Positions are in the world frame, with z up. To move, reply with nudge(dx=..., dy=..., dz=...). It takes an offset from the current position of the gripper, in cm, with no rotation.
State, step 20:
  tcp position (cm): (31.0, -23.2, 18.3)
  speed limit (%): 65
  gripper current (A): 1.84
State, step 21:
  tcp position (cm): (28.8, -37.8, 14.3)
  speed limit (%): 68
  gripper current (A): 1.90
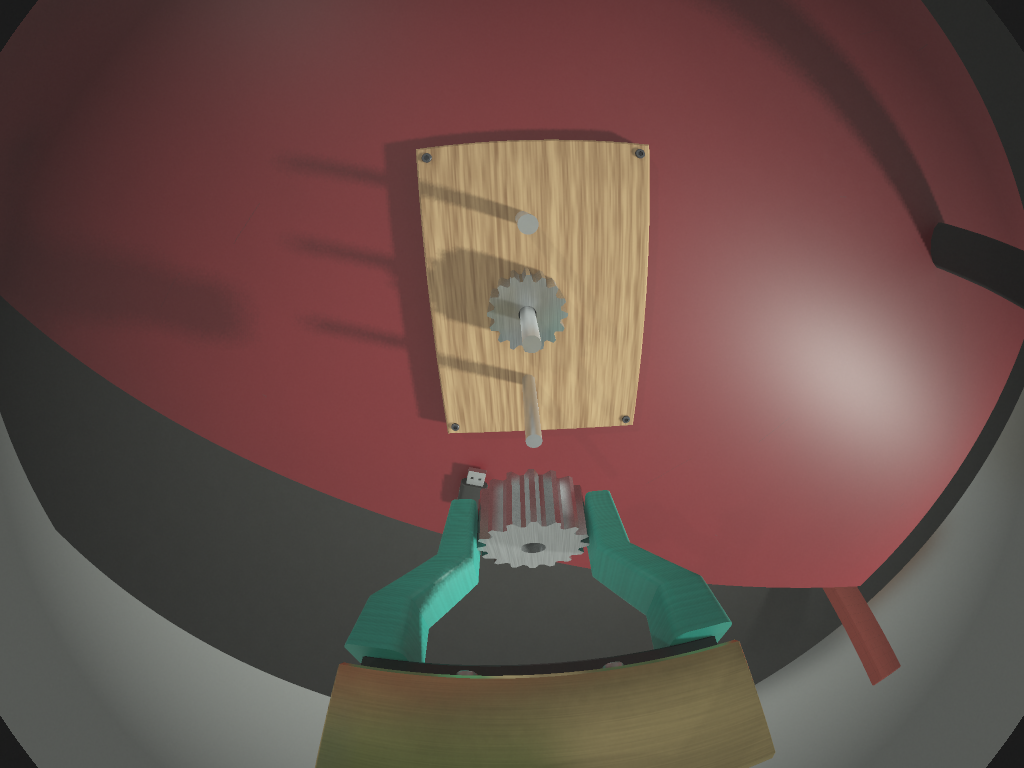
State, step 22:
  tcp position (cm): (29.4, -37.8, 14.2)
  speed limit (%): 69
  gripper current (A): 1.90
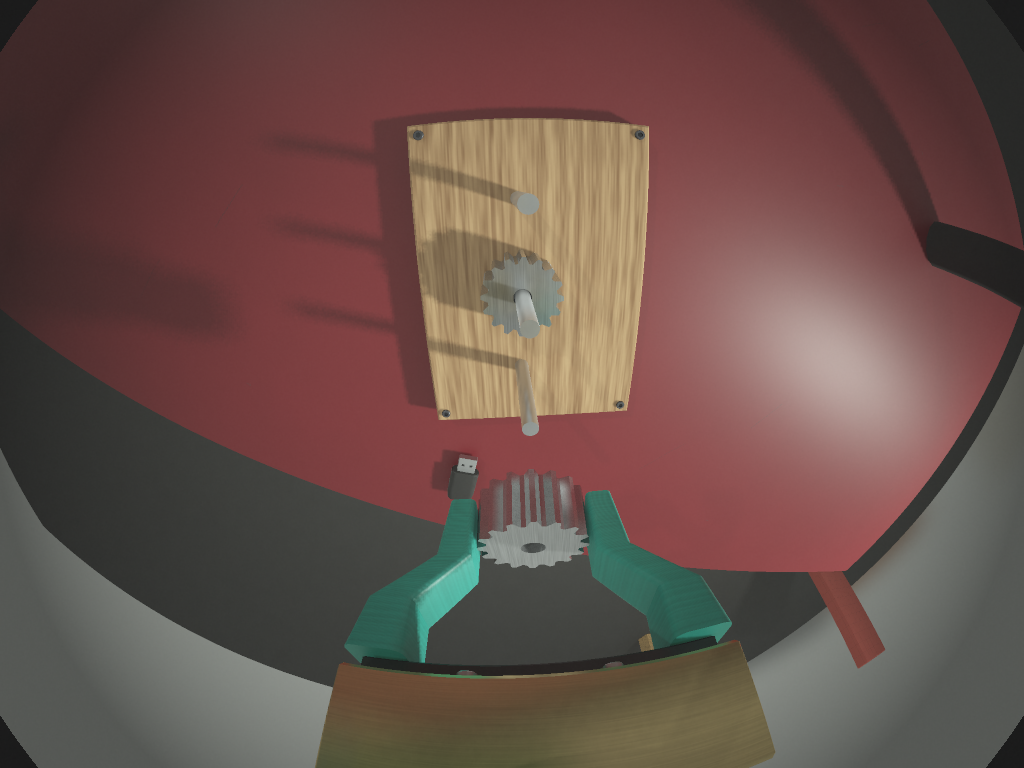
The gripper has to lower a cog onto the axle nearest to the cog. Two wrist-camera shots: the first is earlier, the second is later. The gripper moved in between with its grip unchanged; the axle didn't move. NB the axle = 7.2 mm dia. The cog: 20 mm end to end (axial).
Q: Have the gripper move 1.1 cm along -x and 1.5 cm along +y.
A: nudge(dx=-1.1, dy=1.5, dz=0.0)
